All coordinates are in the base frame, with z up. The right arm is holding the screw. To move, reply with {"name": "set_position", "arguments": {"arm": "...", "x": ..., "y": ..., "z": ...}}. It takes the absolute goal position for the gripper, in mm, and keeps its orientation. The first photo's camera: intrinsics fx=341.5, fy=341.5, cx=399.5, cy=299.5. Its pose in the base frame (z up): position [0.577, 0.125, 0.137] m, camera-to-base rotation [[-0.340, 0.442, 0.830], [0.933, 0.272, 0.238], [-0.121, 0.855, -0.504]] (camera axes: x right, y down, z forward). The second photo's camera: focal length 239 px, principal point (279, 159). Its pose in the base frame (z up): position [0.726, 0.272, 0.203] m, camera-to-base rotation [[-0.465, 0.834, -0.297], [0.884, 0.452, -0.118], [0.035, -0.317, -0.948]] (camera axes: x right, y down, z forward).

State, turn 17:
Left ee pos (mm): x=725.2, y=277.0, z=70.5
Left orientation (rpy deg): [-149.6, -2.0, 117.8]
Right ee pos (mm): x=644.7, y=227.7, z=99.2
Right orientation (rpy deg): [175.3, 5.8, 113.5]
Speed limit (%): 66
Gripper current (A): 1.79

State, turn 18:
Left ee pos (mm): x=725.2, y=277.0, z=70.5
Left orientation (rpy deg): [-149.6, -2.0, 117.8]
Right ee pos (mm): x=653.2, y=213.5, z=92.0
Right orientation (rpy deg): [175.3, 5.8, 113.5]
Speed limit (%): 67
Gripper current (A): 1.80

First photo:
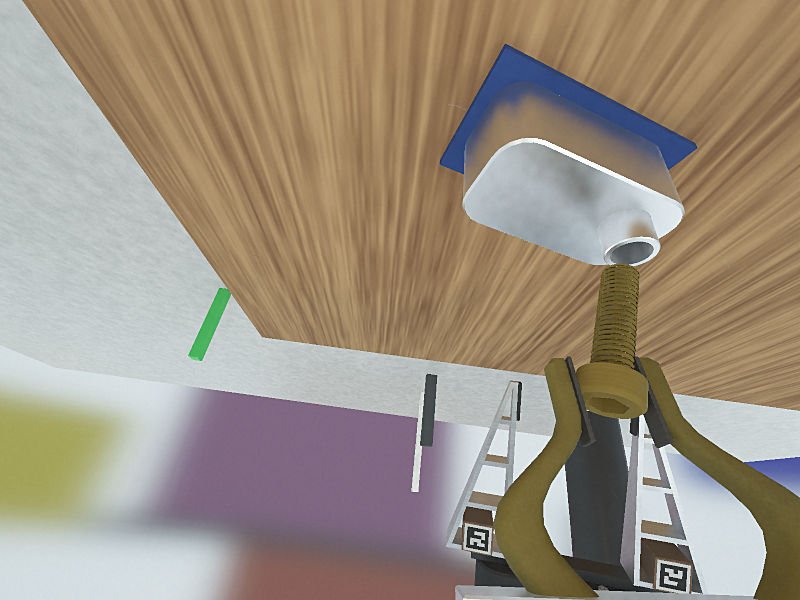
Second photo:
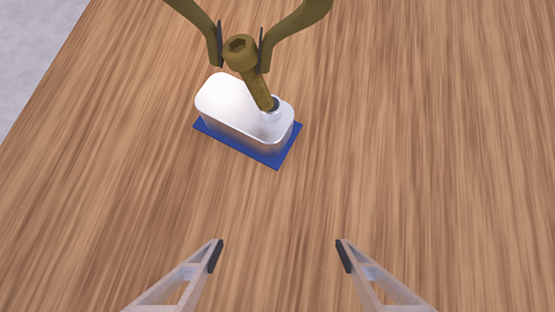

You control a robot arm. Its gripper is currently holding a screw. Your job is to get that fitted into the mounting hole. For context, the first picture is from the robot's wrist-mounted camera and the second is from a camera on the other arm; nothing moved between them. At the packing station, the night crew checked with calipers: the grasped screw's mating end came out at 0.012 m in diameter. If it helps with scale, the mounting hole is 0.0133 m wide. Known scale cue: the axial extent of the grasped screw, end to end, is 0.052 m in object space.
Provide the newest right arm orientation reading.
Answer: [175.3, 5.8, 113.5]
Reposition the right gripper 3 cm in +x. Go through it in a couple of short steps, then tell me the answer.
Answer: Now at x=653.2, y=213.5, z=92.0
Move by x=30.0, y=0.0, z=0.0
x: 653.2 + 30.0 = 683.2
y: 213.5 + 0.0 = 213.5
z: 92.0 + 0.0 = 92.0
Answer: {"name": "set_position", "arguments": {"arm": "right", "x": 683.2, "y": 213.5, "z": 92.0}}
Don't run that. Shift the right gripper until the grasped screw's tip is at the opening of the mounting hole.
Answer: {"name": "set_position", "arguments": {"arm": "right", "x": 647.8, "y": 214.2, "z": 86.1}}
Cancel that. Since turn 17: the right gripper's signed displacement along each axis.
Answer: x=8.5, y=-14.2, z=-7.2
